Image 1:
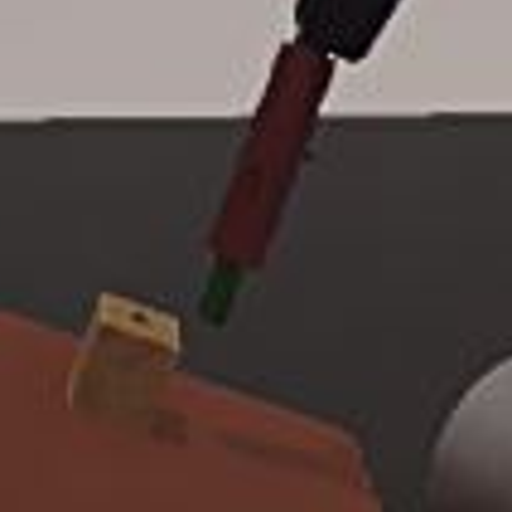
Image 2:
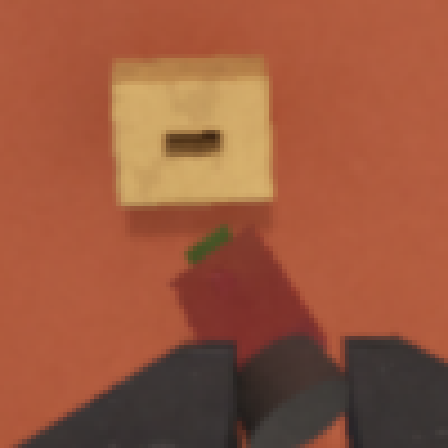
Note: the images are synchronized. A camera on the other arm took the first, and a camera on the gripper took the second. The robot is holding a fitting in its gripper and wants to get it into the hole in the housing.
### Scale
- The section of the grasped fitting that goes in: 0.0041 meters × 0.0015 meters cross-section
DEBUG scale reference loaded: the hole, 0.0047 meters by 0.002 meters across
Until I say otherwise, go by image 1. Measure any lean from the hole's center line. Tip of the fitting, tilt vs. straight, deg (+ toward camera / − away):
6.3°

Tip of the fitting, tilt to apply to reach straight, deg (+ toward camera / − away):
-6.3°

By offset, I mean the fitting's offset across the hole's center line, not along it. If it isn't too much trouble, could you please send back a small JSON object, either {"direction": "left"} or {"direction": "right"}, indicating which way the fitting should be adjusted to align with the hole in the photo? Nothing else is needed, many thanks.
{"direction": "left"}

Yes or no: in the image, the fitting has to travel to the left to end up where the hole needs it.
Yes

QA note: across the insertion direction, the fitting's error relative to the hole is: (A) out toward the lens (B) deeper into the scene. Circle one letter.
B

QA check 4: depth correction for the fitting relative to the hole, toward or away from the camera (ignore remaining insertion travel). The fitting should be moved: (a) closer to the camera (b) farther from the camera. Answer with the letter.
a

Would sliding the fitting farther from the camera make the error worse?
Yes
